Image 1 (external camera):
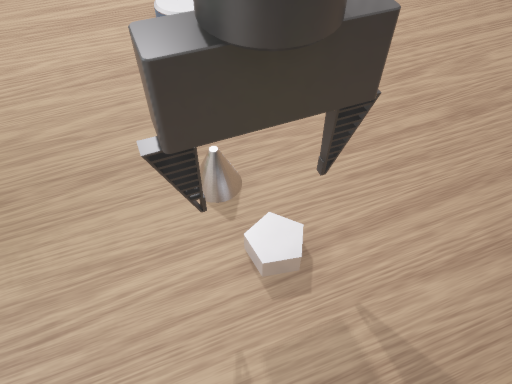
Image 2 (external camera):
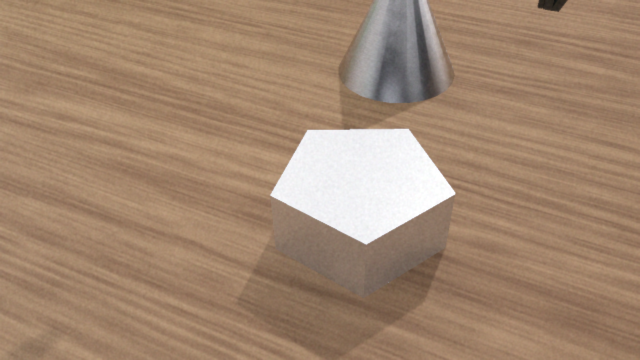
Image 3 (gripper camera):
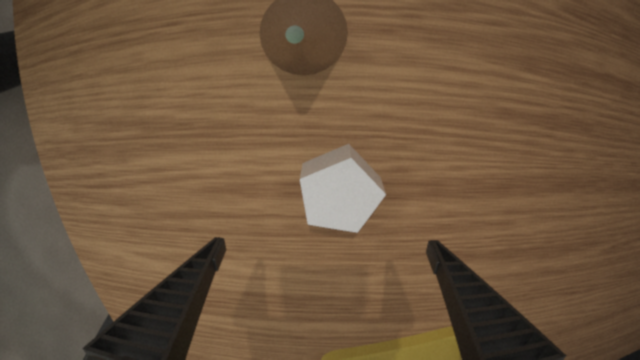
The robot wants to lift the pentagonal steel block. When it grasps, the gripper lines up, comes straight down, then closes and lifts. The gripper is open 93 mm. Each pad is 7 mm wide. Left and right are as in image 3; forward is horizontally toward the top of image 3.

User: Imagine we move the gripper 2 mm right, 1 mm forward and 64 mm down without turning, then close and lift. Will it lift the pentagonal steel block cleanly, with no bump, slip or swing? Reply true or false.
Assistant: true
